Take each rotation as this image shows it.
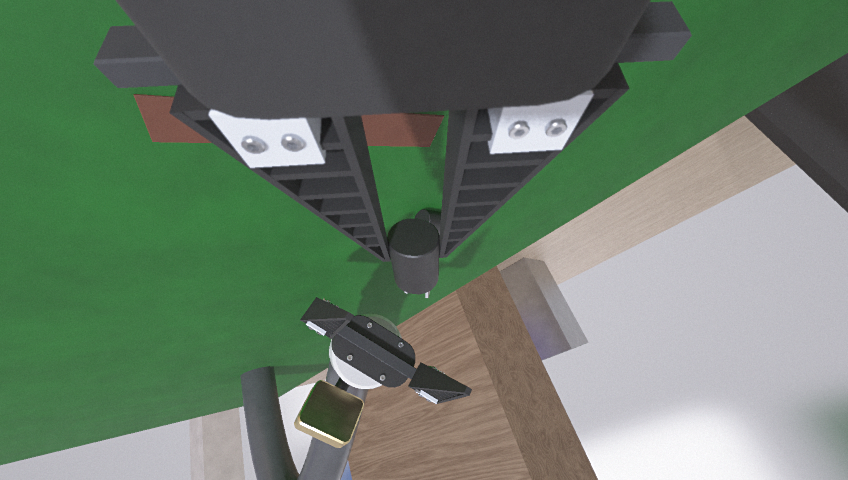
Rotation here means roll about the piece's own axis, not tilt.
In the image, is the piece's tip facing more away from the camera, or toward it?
Away
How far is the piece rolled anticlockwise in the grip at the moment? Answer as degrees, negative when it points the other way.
-18.9
